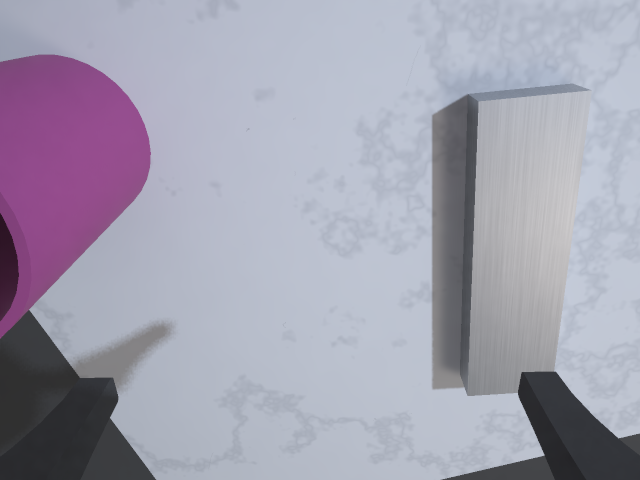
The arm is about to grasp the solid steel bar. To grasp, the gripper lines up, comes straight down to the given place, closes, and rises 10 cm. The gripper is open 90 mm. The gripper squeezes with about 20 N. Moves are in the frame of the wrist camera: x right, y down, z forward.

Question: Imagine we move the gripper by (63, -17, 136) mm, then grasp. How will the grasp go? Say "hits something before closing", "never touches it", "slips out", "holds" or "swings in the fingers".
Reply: hits something before closing

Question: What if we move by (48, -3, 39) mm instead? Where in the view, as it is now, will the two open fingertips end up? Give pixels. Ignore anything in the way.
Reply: (325, 338) and (627, 334)

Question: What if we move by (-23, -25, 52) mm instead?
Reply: (111, 264) and (385, 258)

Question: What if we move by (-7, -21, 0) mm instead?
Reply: (82, 292) and (485, 285)

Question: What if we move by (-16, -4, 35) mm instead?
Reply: (111, 340) and (416, 335)
